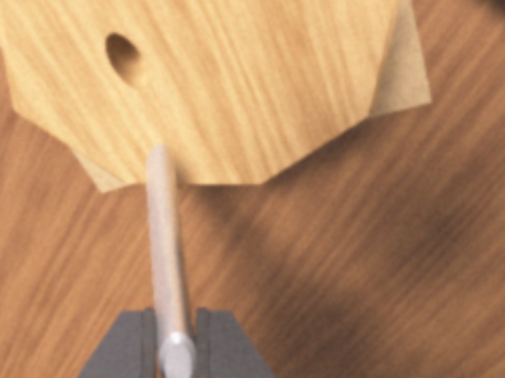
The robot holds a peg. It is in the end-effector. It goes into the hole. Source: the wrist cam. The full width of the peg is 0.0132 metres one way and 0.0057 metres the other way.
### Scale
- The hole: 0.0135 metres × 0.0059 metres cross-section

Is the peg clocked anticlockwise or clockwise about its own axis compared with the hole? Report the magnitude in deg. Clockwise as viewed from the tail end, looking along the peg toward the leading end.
23 degrees clockwise

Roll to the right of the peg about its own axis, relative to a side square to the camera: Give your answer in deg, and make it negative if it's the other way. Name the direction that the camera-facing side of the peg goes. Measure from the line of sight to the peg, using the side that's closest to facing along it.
3

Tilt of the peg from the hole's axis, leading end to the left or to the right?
left

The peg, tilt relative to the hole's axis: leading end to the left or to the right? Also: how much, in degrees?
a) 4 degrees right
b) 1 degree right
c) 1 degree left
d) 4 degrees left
d

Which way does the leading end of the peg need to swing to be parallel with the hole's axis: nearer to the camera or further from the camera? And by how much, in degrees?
9 degrees nearer

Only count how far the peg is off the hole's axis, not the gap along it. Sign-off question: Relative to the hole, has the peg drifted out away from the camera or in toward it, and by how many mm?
Out away from the camera, 24.4 mm

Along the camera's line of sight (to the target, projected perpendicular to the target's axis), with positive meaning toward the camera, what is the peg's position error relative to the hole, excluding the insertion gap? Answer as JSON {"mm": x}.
{"mm": -24.4}
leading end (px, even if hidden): x=160, y=168
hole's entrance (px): x=127, y=62
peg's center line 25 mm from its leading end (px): x=167, y=253
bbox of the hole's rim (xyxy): [104, 32, 149, 90]
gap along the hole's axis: 1.0 mm
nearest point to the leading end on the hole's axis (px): x=127, y=65
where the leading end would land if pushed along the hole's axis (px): x=160, y=165
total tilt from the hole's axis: 9 degrees
